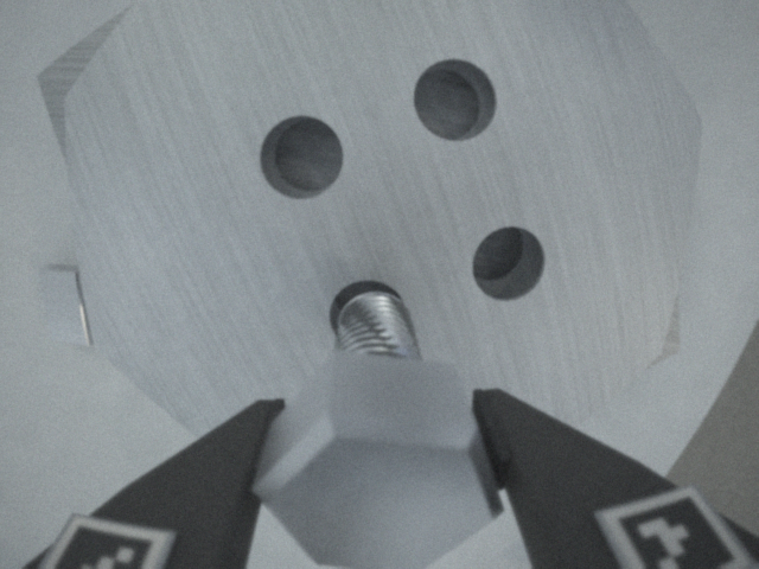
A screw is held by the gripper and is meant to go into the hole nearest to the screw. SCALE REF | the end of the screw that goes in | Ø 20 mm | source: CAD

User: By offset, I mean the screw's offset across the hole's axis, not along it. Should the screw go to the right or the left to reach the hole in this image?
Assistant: The left
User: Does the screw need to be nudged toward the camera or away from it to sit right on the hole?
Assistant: Away from it
